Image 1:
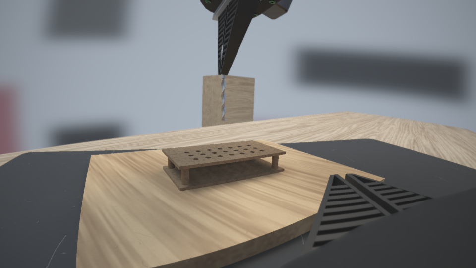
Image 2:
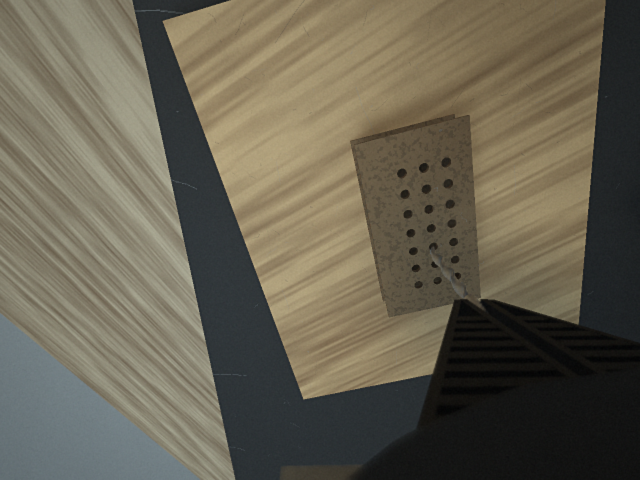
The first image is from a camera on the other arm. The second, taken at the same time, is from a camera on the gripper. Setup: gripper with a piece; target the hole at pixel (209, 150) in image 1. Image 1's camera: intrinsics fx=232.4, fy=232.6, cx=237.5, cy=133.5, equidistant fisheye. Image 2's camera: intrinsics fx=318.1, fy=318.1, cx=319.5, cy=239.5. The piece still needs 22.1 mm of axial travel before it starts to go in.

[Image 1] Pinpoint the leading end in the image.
[223, 120]

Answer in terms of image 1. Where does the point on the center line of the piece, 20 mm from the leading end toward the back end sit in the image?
[223, 93]

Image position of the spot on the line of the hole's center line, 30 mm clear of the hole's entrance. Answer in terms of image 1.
[210, 109]

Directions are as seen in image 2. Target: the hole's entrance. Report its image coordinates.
[413, 251]

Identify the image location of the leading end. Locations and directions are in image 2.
[432, 251]

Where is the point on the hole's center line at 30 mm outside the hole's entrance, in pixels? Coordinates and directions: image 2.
[438, 286]

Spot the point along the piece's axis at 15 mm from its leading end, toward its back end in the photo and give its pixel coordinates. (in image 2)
[448, 271]

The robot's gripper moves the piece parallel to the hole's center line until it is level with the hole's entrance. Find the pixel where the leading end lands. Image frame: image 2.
[414, 229]

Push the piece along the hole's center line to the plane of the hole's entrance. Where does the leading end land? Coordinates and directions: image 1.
[222, 149]

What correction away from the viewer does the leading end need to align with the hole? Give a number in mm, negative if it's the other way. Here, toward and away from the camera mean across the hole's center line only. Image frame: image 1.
-2.8

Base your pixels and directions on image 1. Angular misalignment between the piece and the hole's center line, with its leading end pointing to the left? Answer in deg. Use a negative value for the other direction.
-1

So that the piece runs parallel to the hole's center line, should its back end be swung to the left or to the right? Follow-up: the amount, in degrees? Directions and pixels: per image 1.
1° right

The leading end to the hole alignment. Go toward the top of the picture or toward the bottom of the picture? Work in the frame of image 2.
Down

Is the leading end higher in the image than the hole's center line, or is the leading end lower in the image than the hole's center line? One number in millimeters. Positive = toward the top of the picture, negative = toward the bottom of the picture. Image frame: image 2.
10.3
